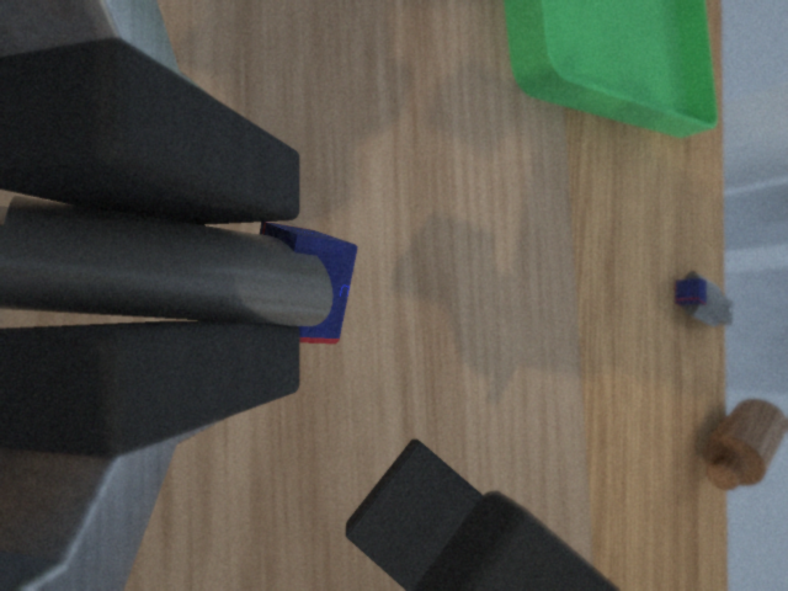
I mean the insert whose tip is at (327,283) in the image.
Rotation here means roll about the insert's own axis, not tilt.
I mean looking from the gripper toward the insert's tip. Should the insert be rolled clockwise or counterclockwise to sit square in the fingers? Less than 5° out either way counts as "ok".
Counterclockwise
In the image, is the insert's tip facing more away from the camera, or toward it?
Away
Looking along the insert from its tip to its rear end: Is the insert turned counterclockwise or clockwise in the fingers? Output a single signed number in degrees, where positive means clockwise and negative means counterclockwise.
-15.0
